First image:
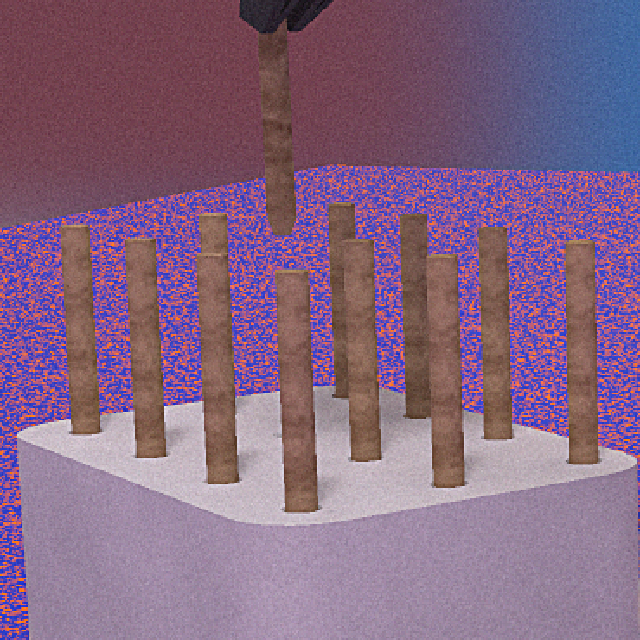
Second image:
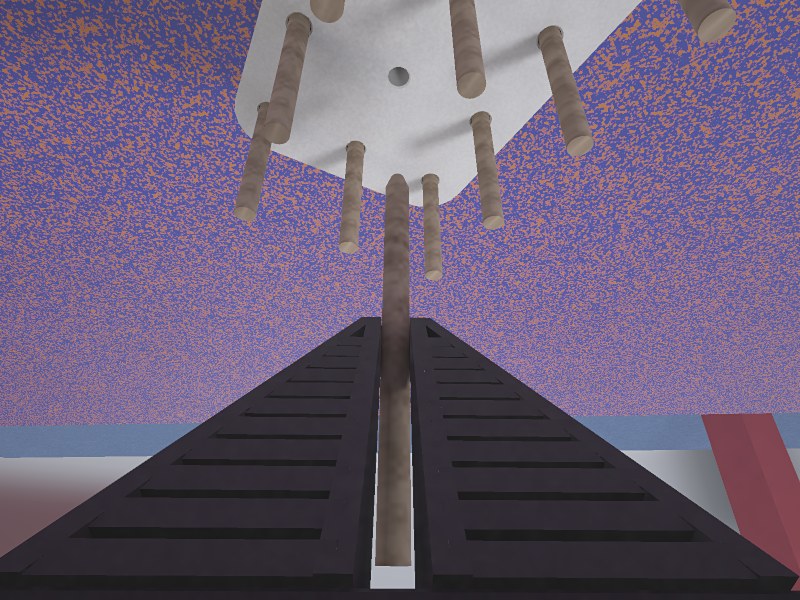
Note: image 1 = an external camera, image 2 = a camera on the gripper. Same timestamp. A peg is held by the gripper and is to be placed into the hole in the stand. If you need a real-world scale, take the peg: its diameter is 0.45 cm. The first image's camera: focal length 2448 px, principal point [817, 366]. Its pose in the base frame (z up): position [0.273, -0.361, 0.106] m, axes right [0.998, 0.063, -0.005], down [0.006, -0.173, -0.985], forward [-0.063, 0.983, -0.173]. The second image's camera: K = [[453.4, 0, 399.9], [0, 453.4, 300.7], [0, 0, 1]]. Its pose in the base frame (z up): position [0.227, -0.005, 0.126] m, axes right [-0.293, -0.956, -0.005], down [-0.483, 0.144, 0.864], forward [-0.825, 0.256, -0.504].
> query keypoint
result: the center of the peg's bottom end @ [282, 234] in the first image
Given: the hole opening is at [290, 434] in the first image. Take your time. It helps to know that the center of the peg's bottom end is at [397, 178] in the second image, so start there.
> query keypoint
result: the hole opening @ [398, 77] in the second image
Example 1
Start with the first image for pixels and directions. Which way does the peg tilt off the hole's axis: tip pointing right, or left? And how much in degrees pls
0°
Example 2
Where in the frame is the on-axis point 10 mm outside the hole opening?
[288, 372]
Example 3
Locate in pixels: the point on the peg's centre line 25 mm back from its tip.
[274, 74]
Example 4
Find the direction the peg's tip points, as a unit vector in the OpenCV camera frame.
[0.01, 0.99, 0.17]
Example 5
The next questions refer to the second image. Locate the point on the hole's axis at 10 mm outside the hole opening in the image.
[398, 105]
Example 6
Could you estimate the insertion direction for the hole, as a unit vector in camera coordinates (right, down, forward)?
[0.00, -0.86, 0.50]
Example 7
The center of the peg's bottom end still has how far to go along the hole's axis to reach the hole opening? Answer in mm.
32.0 mm
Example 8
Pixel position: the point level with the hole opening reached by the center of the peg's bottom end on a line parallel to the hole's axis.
[398, 77]
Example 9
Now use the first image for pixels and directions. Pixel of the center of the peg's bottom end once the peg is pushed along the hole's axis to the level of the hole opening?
[291, 434]
